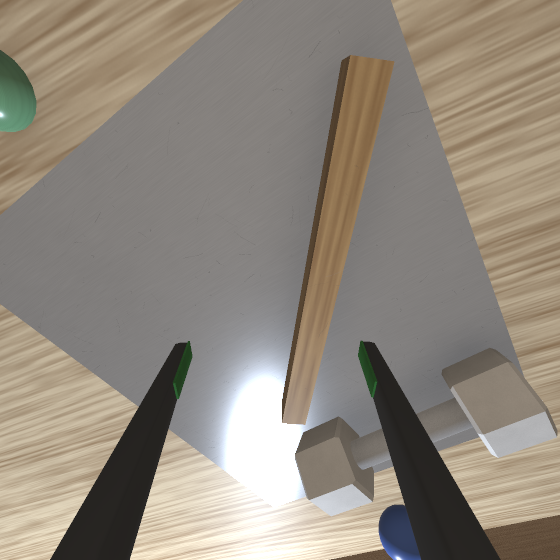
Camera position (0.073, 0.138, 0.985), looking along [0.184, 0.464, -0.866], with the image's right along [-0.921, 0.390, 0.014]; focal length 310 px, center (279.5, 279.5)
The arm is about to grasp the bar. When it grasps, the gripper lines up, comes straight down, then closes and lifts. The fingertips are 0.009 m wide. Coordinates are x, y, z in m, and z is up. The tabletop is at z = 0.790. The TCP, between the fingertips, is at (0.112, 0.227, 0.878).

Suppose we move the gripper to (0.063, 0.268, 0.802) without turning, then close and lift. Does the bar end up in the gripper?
No

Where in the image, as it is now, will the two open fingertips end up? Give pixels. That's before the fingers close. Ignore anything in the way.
(308, 292) and (416, 292)

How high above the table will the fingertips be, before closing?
0.012 m

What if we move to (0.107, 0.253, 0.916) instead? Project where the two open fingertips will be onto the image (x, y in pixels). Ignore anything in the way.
(214, 458) and (411, 456)

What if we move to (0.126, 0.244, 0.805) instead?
(211, 298) and (321, 298)

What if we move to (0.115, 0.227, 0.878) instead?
(184, 351) and (351, 350)

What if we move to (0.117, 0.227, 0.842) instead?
(198, 305) and (335, 305)

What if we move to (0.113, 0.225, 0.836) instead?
(205, 294) and (338, 294)

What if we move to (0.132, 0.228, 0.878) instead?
(153, 362) and (316, 361)

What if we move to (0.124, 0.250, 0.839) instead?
(208, 335) and (334, 335)
